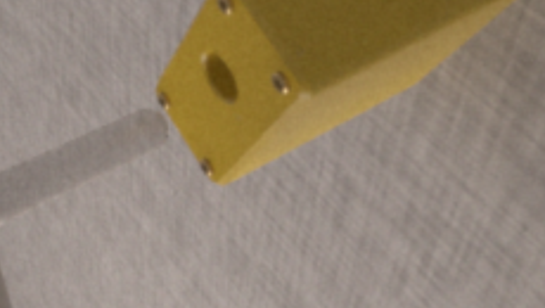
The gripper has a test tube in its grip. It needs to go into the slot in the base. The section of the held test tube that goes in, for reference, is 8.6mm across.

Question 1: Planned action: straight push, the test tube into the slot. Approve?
Not yet. Tilt the test tube's tail end 18 deg to the far side, pivoting on its tip. Move the test tube 3.0 mm toward the top of the picture. Then slide it straight in.
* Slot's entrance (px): (219, 77)
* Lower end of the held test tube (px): (161, 123)
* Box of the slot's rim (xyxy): [203, 53, 236, 101]
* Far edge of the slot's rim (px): (208, 83)
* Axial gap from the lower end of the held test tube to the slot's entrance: 16.4 mm
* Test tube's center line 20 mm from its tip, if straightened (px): (77, 165)
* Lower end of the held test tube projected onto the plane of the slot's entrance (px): (227, 90)
